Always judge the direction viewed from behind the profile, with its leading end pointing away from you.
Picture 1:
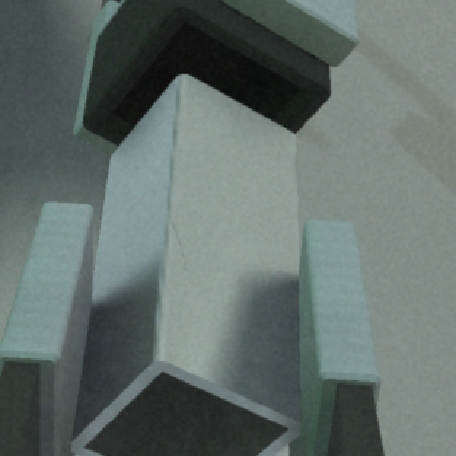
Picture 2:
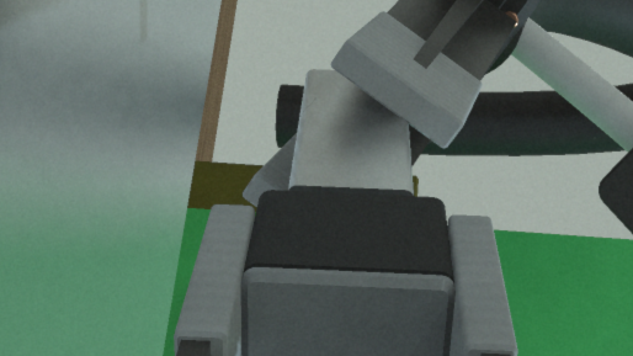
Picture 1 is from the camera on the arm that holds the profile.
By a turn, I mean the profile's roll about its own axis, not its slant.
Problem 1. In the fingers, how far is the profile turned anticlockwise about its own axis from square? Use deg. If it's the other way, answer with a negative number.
-31

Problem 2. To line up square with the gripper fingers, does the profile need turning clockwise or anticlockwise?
anticlockwise
